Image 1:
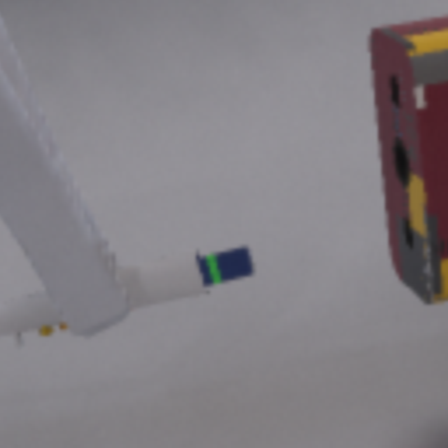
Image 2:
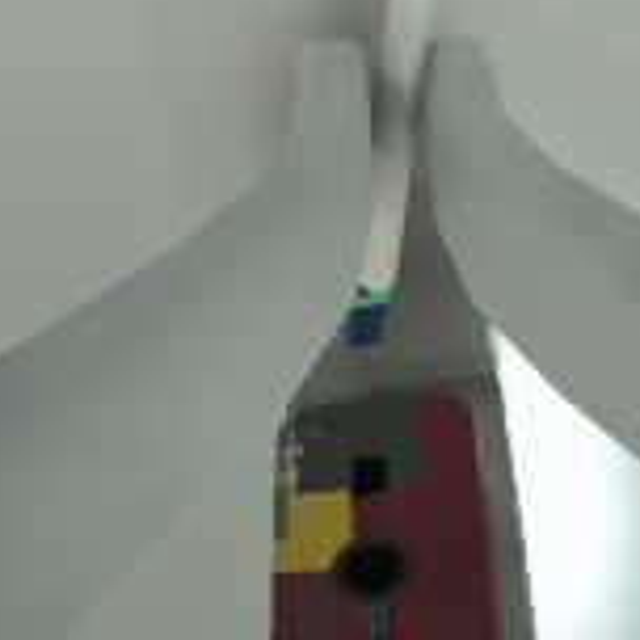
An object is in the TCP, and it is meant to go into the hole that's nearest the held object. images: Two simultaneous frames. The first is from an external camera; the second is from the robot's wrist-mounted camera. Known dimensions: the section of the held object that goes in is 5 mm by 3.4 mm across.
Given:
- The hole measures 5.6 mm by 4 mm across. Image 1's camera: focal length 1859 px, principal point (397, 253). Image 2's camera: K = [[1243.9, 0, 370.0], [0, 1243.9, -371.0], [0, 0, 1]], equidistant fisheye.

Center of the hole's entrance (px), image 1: (408, 232)
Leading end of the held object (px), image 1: (250, 258)
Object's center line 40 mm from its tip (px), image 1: (17, 316)
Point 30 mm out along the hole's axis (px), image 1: (235, 267)
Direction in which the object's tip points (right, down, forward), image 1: [0.97, -0.24, -0.03]
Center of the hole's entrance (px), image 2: (369, 475)
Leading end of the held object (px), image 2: (361, 330)
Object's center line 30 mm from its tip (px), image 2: (400, 71)
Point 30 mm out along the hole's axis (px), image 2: (316, 315)
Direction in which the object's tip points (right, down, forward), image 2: [-0.11, 0.98, 0.18]
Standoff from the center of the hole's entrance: 27 mm
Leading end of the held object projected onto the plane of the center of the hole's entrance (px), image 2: (401, 469)
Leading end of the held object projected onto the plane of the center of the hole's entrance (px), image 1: (401, 228)
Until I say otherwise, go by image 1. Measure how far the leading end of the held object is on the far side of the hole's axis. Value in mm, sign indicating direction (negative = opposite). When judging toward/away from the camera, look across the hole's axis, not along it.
3
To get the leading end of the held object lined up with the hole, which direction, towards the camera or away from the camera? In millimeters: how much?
Towards, 3 mm
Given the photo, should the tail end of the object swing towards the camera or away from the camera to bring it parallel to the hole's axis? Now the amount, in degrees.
Towards, 17.9 deg
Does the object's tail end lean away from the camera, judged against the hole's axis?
Yes
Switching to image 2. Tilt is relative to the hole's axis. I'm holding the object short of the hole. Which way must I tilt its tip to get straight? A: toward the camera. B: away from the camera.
B
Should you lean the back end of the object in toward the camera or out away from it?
toward
